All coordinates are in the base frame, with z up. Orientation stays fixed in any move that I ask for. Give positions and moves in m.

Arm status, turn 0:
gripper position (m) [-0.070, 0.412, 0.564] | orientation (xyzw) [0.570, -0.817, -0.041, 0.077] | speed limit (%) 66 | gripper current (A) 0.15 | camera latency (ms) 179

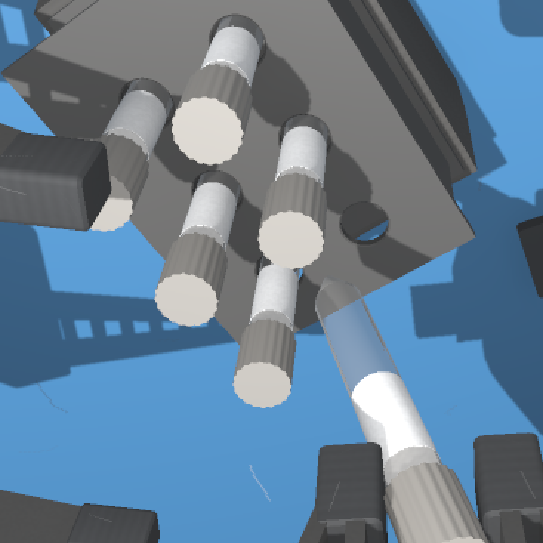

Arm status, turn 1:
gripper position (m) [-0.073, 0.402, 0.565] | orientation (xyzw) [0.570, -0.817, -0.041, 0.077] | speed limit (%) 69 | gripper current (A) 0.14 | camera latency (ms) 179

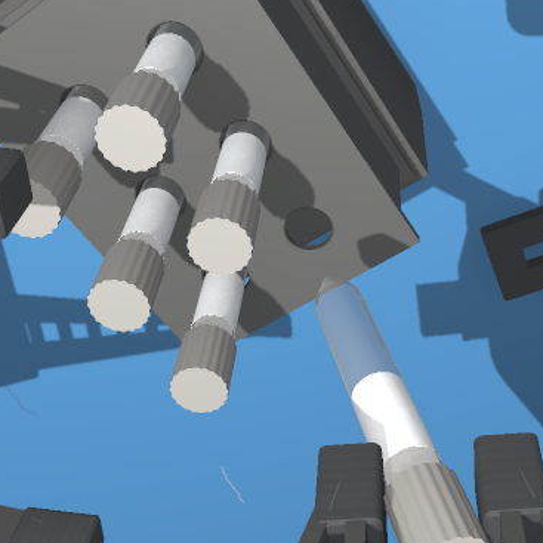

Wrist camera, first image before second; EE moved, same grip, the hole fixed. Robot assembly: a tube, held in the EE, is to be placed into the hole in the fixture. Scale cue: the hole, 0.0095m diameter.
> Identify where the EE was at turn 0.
[-0.070, 0.412, 0.564]

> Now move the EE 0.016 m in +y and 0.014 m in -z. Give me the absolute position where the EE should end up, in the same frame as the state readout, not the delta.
[-0.073, 0.418, 0.551]
